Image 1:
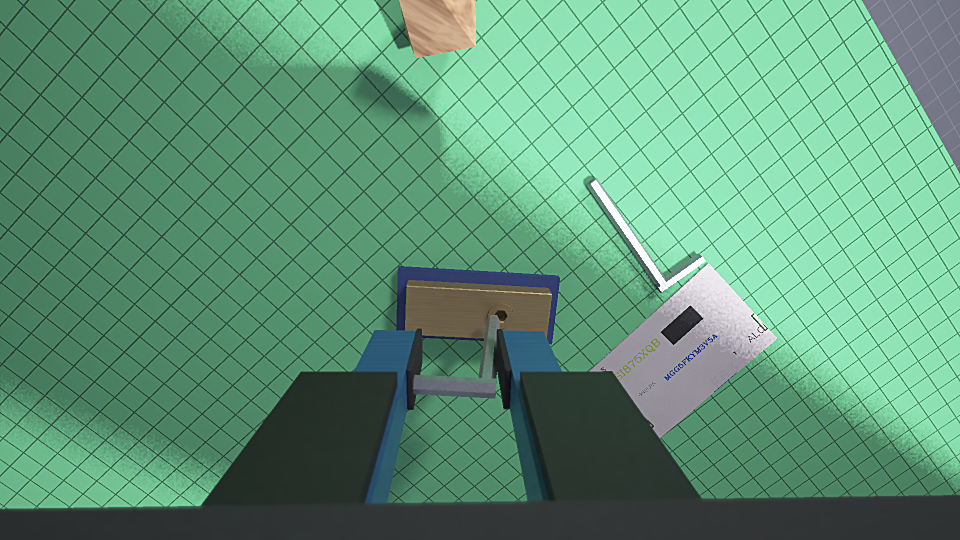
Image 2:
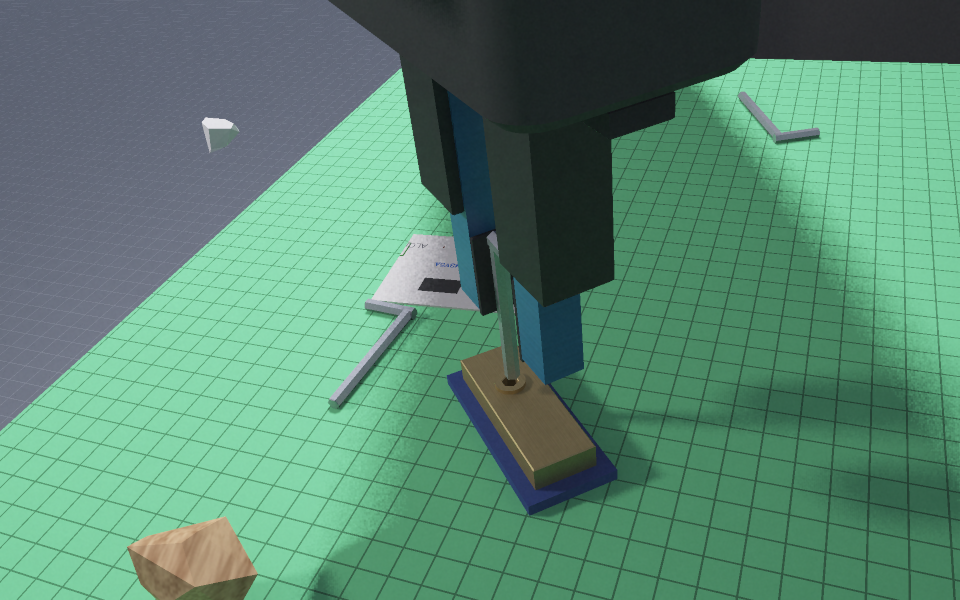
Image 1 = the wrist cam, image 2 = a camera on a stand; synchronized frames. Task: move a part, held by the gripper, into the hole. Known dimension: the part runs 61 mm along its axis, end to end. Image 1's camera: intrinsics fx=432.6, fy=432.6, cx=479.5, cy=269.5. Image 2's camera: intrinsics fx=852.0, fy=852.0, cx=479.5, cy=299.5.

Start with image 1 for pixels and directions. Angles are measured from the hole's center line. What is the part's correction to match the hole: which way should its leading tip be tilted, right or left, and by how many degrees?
Left, 5 degrees
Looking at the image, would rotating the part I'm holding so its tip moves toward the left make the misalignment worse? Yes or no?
No
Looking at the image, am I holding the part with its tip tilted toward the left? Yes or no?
No
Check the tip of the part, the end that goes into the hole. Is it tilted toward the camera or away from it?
Away from it
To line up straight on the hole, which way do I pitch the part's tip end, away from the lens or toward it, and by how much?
Toward the lens, 4°
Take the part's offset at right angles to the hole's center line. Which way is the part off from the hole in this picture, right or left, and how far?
Left, 3.3 mm
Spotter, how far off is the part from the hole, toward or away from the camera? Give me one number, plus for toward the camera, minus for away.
+1.1 mm
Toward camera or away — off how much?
1.1 mm toward the camera.
